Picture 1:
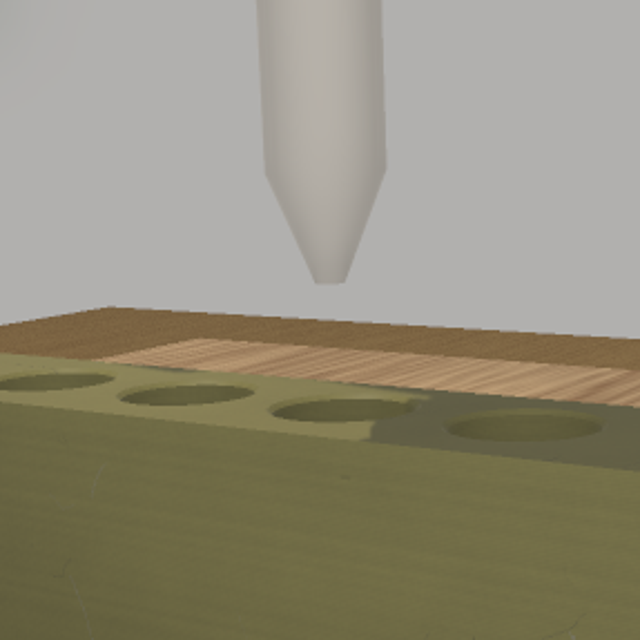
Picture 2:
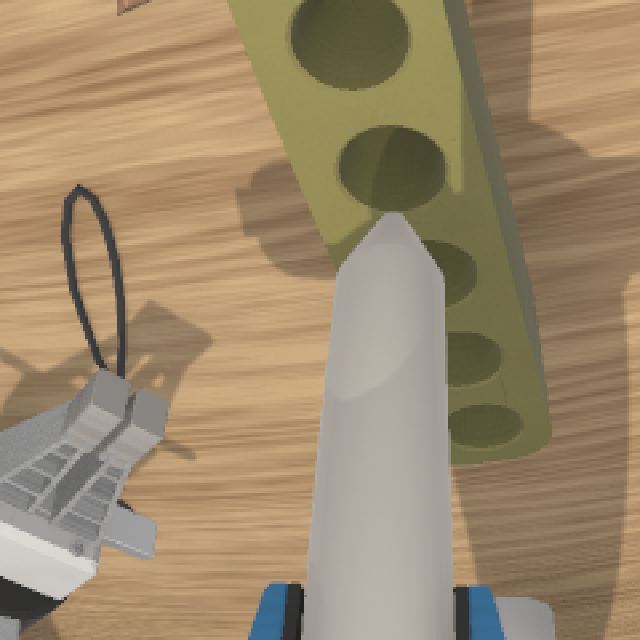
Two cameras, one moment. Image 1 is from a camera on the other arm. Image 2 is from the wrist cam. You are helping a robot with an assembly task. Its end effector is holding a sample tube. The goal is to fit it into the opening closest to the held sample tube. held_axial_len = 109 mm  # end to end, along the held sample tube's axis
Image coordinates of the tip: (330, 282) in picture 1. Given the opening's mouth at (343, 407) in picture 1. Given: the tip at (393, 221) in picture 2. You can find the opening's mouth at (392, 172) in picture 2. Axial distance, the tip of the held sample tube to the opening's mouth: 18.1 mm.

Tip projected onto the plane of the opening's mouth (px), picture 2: (396, 160)
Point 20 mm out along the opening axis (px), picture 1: (339, 271)
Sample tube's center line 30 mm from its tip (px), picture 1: (321, 71)
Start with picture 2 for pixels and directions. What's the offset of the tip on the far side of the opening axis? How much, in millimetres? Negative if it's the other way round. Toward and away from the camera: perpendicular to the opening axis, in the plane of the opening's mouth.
-3
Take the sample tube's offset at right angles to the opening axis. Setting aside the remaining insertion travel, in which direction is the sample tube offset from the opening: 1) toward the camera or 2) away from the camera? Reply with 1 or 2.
1
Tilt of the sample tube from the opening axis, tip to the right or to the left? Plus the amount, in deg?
0°
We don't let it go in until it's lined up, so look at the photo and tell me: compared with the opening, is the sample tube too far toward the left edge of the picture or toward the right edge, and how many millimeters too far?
Toward the right edge, 1 mm
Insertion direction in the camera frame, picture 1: [0.03, 0.96, 0.26]
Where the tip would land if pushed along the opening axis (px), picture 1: (334, 403)
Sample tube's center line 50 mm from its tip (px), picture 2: (383, 460)
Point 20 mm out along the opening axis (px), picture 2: (388, 241)
